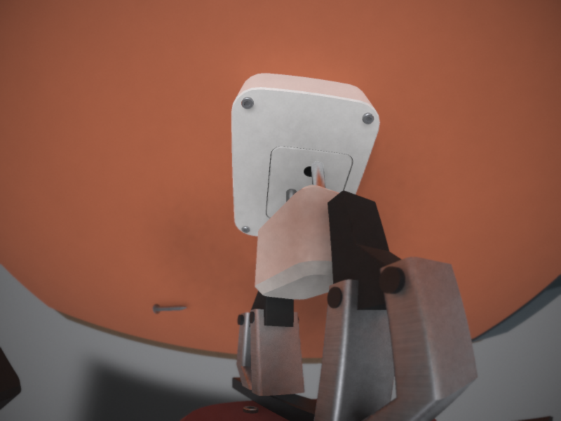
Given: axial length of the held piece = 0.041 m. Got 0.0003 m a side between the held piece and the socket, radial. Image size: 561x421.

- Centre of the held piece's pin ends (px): [303, 178]
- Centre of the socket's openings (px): [306, 190]
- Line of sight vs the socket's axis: 41°
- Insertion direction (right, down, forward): [0.04, -0.71, 0.70]
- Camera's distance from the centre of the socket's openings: 10.4 cm
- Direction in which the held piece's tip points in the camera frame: [0.02, -0.87, 0.50]
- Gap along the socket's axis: 2.7 mm
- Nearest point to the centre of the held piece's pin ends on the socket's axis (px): [306, 194]
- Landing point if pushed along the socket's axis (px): [303, 174]
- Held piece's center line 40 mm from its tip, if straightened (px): [307, 271]
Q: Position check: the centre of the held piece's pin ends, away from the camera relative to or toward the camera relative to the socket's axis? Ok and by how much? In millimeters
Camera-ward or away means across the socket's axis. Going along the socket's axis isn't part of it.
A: Toward, 8.1 mm
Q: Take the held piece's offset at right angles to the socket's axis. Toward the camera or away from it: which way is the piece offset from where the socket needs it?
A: Toward
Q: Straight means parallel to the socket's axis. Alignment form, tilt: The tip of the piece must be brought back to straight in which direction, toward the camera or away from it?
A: The tip must be brought back 15° away from the camera.
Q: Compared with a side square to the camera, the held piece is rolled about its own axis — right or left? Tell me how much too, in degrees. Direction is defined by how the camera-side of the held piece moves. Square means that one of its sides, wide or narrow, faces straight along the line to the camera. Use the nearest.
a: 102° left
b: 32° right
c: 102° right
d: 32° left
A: b
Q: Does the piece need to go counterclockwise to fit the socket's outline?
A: Yes
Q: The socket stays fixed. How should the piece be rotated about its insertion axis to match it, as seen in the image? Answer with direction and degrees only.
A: counterclockwise 21 degrees
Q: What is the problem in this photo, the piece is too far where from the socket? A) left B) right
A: A
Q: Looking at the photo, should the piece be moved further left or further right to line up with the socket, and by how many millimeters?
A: Further right, 0.8 mm
